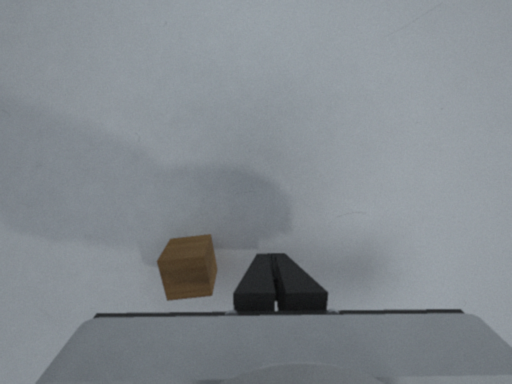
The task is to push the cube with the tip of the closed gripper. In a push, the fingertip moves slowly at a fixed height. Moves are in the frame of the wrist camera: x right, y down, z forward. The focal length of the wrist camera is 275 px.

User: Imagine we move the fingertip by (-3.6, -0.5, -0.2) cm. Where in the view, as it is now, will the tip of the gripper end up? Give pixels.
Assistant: (202, 254)

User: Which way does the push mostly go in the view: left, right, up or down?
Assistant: left

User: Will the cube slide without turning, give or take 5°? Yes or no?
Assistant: No

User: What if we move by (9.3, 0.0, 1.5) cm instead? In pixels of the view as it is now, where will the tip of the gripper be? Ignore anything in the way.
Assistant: (425, 256)
